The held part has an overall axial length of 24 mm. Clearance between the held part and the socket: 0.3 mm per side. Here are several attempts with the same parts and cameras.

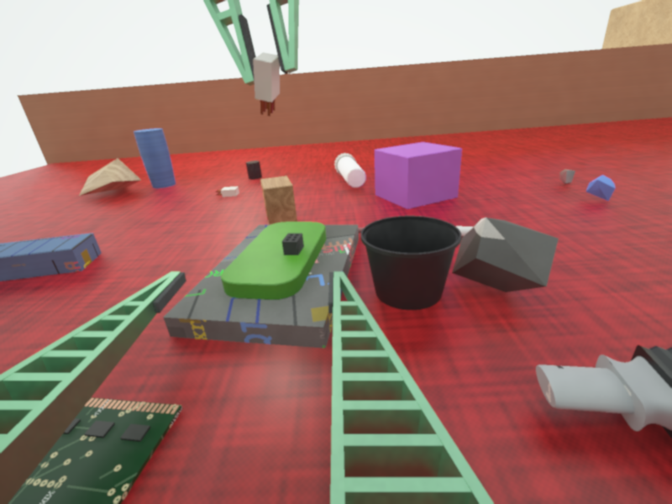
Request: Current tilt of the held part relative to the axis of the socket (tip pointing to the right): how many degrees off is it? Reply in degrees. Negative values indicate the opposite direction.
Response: -7.0

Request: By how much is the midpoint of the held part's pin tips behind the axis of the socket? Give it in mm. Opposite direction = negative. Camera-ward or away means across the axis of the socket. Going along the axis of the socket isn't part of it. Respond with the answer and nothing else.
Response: 1.3

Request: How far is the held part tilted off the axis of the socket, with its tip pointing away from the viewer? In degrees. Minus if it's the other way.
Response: 20.6

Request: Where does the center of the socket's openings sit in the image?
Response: [292, 237]

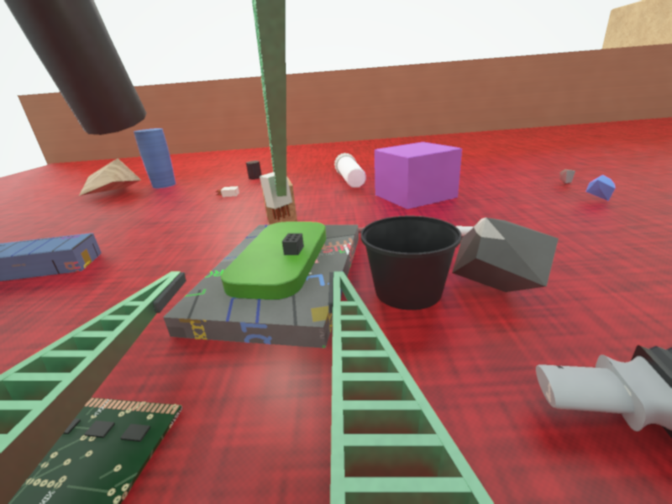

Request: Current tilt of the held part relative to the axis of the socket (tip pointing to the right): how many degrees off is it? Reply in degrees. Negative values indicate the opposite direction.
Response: 3.8

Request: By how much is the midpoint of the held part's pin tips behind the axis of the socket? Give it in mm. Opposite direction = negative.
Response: 1.6

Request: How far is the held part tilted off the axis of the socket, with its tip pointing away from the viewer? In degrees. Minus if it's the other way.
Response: -1.6

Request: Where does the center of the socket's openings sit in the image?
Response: [292, 237]

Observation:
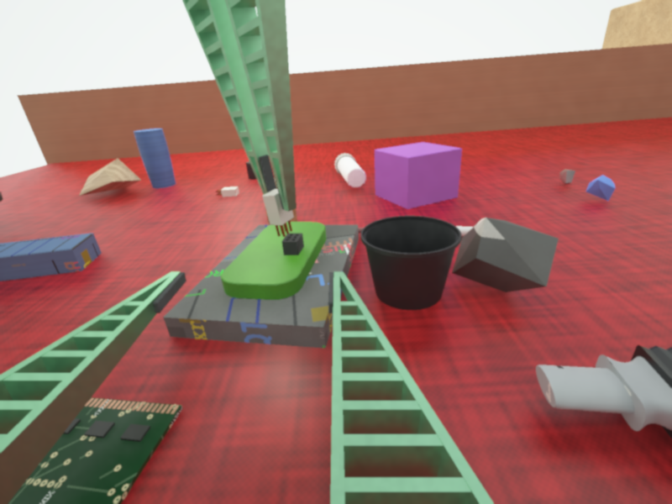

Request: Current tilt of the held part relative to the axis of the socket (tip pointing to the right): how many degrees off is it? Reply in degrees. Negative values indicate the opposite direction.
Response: 5.5

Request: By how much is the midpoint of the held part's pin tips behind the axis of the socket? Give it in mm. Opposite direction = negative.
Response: -0.2

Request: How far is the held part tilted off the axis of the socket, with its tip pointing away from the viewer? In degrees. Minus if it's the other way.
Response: -1.2

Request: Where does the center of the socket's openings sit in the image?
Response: [292, 237]

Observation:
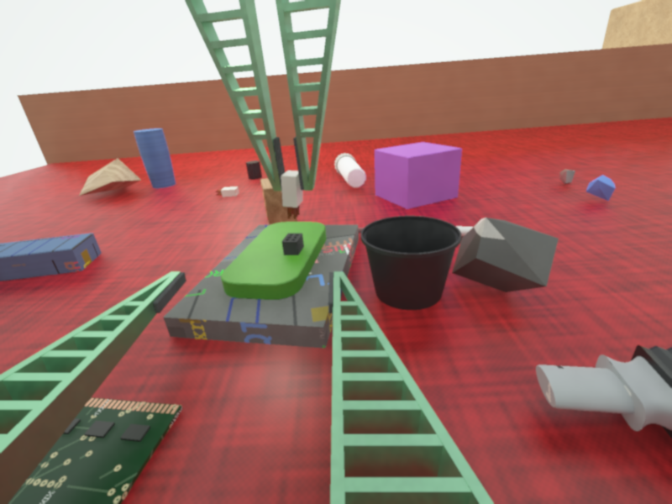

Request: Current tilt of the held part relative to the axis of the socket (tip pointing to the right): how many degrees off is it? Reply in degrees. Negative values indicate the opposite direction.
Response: -4.4

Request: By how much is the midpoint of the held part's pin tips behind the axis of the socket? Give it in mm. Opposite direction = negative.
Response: 2.7

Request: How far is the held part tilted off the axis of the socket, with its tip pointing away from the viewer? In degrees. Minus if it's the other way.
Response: 1.6

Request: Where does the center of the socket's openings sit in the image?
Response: [292, 237]

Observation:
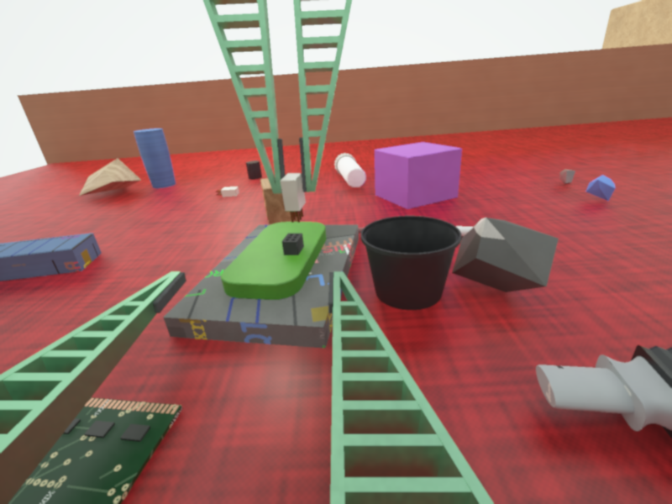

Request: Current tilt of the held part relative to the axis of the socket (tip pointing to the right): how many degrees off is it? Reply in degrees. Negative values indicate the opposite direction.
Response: 1.6

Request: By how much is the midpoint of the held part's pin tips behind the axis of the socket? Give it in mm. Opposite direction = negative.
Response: -0.7

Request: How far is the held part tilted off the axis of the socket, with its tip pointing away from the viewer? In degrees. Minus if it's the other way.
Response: 3.8

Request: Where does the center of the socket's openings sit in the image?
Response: [292, 237]

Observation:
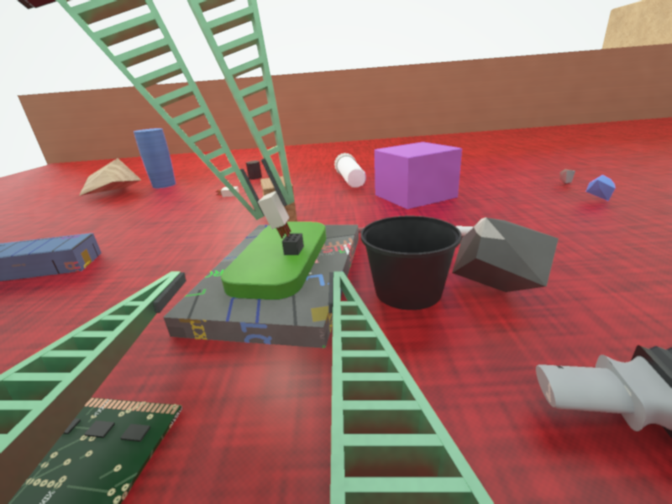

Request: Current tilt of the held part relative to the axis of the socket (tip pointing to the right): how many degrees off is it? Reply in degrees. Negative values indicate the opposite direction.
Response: 17.7

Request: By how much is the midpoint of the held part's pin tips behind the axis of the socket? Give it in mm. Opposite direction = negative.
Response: 1.9

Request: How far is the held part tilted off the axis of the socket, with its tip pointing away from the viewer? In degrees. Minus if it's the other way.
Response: -6.3

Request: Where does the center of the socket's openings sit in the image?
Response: [292, 237]

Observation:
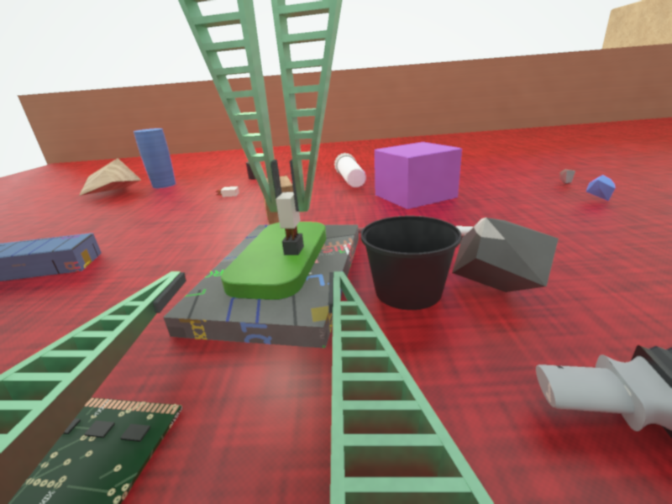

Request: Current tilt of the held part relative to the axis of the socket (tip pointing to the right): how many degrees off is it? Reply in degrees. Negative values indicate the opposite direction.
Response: 0.0

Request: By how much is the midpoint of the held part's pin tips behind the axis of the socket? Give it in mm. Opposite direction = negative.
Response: 0.0

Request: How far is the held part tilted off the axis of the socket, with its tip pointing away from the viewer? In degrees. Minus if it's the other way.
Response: 0.0

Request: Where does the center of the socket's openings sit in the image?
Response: [292, 237]

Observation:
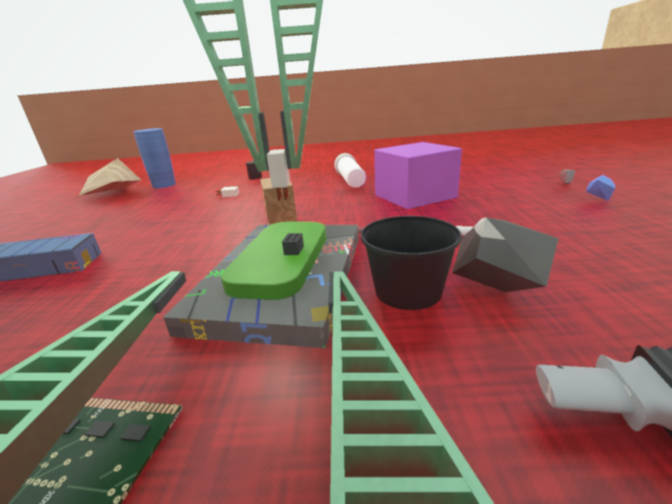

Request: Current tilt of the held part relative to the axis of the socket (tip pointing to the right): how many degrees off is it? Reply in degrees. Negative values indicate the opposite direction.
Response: 0.0

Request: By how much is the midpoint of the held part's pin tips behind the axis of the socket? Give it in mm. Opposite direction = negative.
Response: -1.9

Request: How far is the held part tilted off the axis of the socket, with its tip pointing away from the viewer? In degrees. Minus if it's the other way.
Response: 0.0

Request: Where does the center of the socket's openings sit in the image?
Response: [292, 237]
